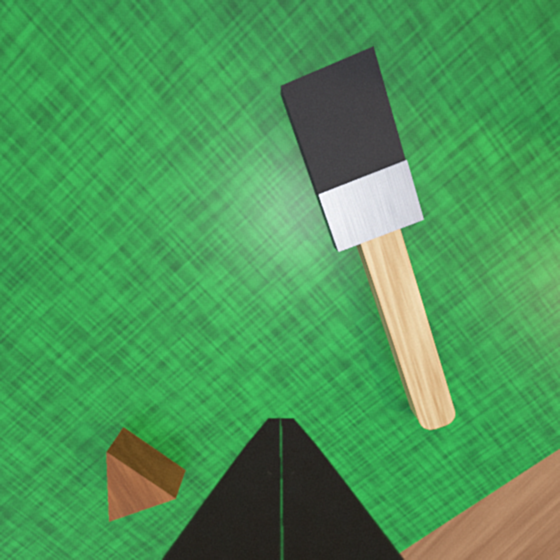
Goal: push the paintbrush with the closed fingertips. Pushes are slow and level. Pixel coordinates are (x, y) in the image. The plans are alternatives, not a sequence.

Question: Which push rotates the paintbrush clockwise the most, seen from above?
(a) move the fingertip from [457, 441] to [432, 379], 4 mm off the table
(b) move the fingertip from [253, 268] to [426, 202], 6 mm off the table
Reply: (b)

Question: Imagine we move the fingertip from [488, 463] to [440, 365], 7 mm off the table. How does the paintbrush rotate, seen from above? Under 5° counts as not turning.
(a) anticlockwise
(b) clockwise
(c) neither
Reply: c

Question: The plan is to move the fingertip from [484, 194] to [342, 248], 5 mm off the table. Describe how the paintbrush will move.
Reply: It slides, and turns counterclockwise by about 15° (seen from above).

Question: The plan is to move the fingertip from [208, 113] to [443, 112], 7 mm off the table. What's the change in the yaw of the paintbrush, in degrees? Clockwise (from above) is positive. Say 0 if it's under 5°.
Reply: 36

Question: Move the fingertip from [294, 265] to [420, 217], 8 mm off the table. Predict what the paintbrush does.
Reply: It slides, and turns clockwise by about 25° (seen from above).

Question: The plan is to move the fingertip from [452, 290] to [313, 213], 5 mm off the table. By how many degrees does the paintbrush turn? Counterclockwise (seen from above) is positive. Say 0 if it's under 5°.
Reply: -21

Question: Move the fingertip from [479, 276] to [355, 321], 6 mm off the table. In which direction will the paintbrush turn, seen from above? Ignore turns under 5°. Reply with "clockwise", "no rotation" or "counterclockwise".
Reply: clockwise

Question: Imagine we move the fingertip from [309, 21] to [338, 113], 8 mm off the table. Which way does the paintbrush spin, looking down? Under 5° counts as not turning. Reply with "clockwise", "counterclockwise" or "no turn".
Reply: no turn

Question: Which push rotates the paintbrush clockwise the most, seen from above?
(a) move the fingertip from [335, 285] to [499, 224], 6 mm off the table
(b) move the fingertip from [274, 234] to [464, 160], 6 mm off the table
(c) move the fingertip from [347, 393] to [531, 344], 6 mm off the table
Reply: (b)
